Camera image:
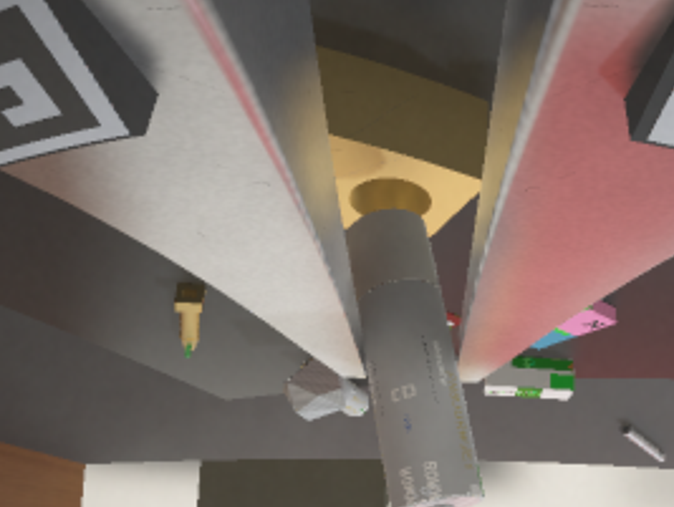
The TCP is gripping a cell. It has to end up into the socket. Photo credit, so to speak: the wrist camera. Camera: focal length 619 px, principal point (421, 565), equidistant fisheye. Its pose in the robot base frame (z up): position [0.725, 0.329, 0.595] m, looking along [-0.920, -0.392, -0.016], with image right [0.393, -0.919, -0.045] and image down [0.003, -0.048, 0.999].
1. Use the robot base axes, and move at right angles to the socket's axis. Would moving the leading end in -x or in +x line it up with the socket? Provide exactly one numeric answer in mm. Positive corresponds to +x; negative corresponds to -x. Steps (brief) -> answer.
Move right ≈ 0.5 mm, along [0.31, -0.95, 0.00]
Move away from the camera ≈ 7.9 mm, along [-0.95, -0.31, 0.00]
x: 0.5 × 0.31 + 7.9 × -0.95 = -7.4 mm
Answer: -7.4
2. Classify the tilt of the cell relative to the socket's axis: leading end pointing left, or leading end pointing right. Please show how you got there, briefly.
Leading end at (385, 232)
50 mm back along its center line: (424, 435)
If it were straight, that would be at (370, 443)
The difference has a component of 52.6 px right
At about 4.98 px/mm, that's 52.6 / 4.98 = 10.6 mm
Its tail end leans asin(10.6 / 50) = 12° that way, so its leading end points left
Answer: Left
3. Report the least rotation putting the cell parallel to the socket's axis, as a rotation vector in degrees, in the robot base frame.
[-10, -9, 0]
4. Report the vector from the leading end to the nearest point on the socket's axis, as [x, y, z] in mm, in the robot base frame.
[-7.3, -2.9, 0.0]
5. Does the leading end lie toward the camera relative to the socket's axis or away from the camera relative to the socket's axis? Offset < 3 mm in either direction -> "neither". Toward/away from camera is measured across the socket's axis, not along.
Toward
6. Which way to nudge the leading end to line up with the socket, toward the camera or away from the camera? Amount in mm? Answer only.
Away, 7.9 mm
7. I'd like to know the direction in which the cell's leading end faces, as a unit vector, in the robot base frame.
[-0.15, 0.17, -0.97]
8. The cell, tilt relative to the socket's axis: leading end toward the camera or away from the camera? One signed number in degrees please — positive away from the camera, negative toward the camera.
5
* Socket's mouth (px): (390, 201)
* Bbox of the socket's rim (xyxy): [348, 177, 431, 222]
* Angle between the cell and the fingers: 86 degrees
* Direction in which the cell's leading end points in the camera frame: [-0.17, -0.98, 0.09]
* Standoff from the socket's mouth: 14.3 mm
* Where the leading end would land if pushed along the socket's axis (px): (389, 183)
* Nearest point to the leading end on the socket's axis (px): (386, 248)
